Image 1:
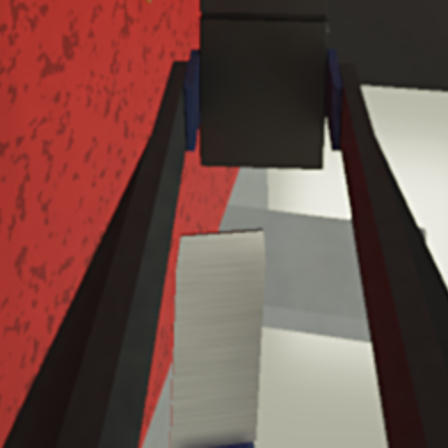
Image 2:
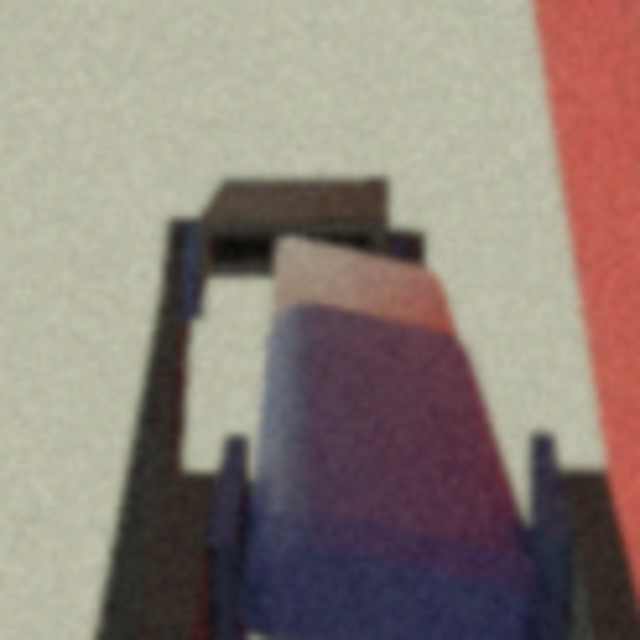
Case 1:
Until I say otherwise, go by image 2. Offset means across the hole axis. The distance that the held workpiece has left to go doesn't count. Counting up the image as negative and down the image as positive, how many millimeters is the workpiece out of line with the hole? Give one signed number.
-2.4 mm
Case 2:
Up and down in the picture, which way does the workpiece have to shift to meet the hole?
Down
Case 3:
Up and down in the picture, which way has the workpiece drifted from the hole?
Up
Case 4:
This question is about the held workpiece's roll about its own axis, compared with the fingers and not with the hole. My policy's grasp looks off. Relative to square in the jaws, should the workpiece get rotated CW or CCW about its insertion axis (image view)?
CCW
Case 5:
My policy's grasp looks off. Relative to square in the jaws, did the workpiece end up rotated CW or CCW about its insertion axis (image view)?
CW
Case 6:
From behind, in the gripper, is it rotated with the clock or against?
with
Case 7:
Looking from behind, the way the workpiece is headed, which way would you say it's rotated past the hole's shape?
Clockwise.
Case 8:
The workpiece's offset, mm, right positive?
10.2 mm
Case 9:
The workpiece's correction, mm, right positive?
-10.2 mm
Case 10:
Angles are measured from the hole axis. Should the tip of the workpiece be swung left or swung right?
It should be swung right.
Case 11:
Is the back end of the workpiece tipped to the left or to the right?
right
